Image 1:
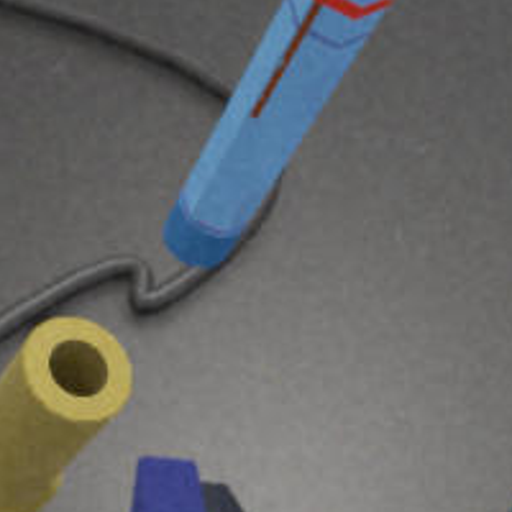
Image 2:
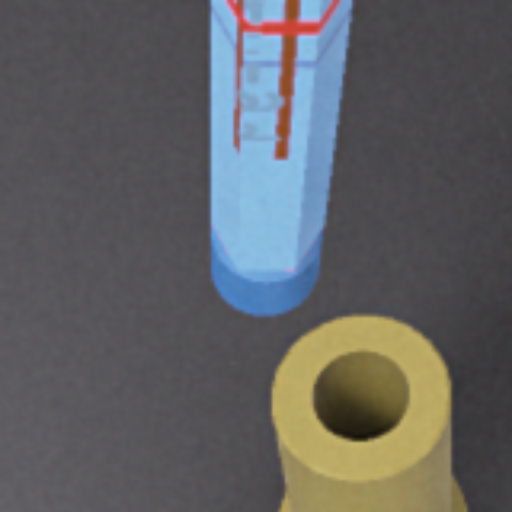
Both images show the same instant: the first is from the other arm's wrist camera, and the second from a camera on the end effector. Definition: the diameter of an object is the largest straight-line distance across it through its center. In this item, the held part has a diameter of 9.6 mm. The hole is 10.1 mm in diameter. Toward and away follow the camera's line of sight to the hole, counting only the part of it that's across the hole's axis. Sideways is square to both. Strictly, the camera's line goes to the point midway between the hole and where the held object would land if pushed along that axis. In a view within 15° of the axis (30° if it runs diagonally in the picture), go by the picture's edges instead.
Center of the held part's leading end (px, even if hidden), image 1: [194, 241]
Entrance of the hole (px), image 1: [78, 367]
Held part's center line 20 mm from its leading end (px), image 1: [244, 156]
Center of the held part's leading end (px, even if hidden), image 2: [264, 269]
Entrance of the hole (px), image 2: [360, 395]
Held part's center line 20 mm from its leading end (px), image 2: [270, 170]
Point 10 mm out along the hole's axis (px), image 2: [357, 355]
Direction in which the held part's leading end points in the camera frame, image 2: [0.04, 0.19, 0.98]
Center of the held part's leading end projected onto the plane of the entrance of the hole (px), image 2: [288, 409]
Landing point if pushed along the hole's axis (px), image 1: [109, 343]
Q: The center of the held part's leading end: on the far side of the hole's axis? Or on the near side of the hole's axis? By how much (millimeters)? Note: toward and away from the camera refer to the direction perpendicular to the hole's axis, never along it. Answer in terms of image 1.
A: 7.4 mm to the far side
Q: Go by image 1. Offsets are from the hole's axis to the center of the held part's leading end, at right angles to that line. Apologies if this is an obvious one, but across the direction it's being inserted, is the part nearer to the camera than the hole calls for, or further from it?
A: further
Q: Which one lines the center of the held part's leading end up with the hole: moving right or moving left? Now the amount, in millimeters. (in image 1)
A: 1.3 mm left
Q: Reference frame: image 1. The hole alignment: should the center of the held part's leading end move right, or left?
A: Left
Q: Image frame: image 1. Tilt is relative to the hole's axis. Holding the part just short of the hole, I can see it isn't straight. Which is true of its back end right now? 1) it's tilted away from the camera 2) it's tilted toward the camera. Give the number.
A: 2
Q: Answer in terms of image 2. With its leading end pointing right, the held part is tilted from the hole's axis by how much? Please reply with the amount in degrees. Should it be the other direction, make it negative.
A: -5
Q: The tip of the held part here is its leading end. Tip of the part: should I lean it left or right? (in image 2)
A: Right.
